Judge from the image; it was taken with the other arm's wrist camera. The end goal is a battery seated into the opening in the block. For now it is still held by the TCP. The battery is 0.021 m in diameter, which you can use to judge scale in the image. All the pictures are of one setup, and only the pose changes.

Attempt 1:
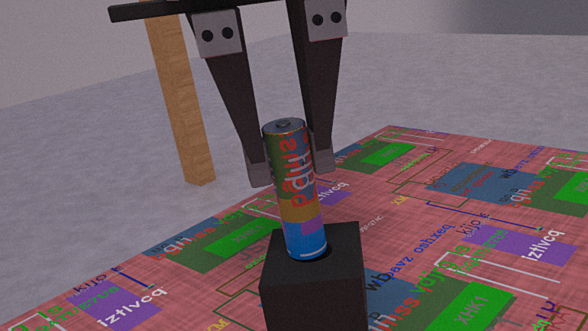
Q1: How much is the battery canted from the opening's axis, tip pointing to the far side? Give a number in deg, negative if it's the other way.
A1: 3
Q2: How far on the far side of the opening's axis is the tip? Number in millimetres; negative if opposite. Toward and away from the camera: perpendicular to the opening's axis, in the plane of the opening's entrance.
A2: -0.4
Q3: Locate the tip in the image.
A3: (307, 248)

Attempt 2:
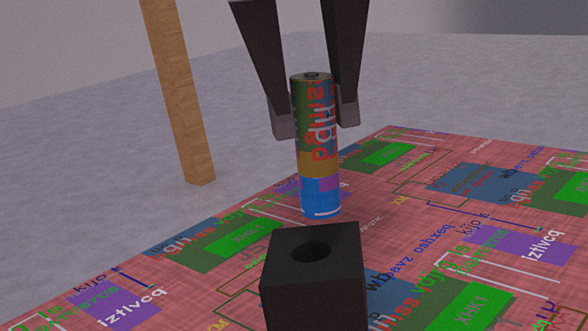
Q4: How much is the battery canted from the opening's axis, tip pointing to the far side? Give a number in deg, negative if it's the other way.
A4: -1
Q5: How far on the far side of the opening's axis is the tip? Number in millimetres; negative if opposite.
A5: 2.7
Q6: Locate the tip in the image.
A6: (321, 211)

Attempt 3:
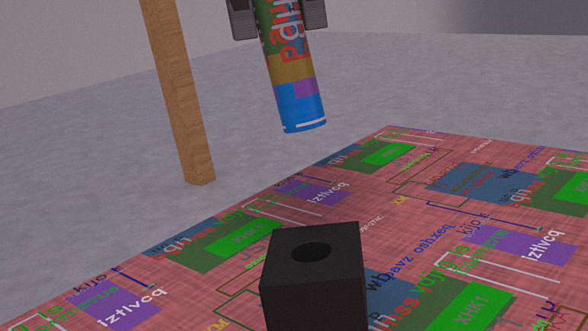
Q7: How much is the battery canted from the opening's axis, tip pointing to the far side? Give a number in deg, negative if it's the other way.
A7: -9
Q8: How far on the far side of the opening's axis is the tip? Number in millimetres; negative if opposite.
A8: -1.7
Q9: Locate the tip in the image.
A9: (305, 127)

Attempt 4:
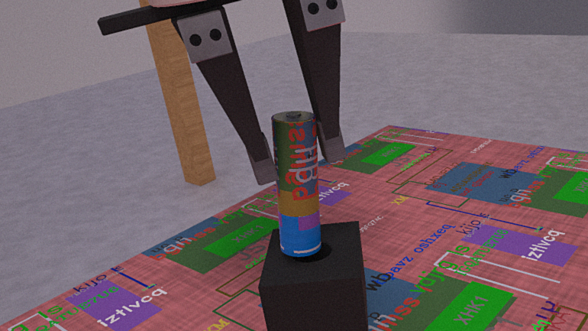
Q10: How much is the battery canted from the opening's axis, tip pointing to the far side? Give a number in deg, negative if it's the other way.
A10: 0
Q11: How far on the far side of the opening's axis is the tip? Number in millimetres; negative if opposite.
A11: -3.9
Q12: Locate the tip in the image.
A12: (301, 247)

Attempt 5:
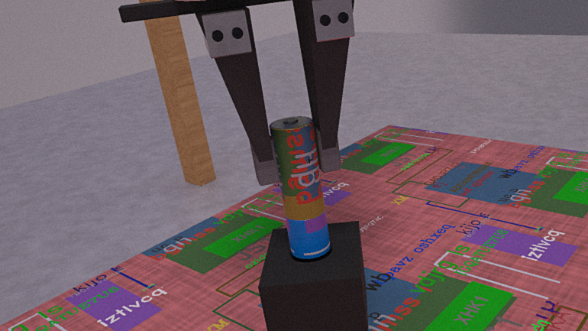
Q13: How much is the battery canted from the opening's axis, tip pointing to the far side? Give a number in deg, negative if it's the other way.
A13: 0
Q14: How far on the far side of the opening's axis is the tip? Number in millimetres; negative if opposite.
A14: 0.0
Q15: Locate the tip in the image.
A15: (310, 249)

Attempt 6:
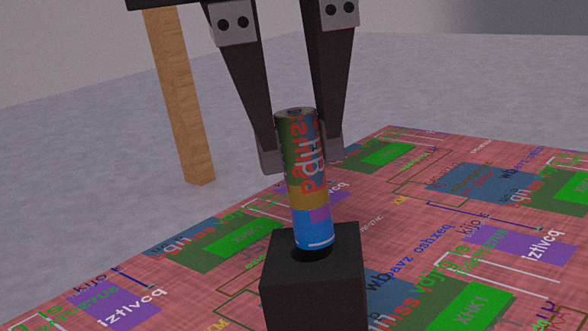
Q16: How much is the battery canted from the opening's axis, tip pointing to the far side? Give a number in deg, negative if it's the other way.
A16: -3
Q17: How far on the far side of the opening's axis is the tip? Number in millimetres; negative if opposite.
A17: 0.4
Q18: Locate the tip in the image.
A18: (315, 241)

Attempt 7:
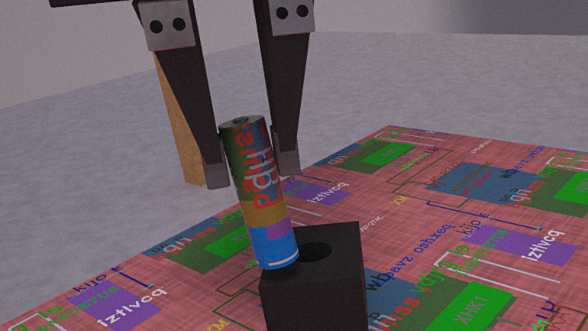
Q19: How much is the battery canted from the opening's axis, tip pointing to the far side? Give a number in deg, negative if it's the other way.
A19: -5
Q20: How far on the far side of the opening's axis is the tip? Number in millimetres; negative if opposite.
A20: -19.1
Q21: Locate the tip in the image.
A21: (278, 259)

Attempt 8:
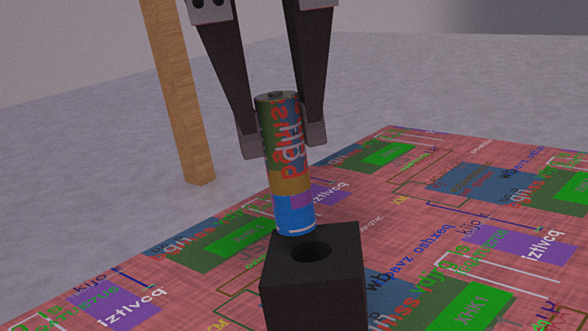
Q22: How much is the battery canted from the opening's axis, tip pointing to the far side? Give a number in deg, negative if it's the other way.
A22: -1
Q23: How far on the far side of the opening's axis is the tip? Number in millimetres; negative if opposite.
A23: 2.1
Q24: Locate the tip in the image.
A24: (297, 227)
